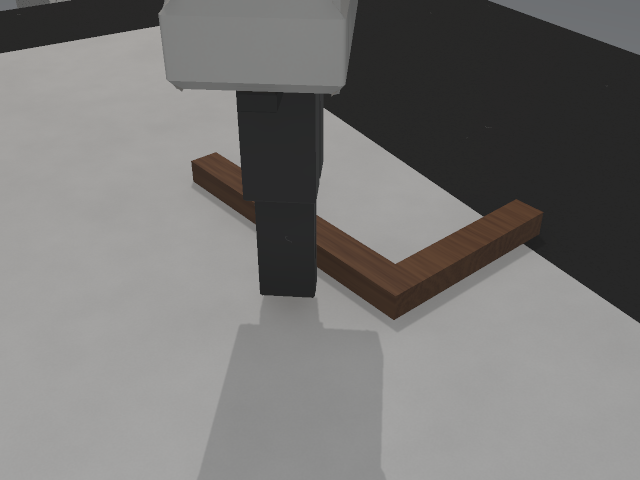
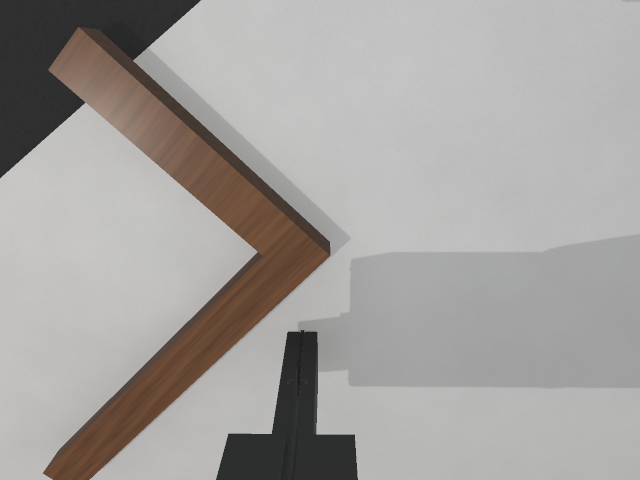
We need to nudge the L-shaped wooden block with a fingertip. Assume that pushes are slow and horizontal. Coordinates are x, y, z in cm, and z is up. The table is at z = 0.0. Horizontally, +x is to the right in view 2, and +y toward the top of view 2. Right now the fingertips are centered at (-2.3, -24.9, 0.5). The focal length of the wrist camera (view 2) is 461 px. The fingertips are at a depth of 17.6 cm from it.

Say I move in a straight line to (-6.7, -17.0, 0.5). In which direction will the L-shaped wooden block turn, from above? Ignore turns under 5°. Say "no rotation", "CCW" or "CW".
CCW

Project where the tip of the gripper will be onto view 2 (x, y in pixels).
(164, 148)

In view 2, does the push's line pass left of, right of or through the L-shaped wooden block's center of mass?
Right of it
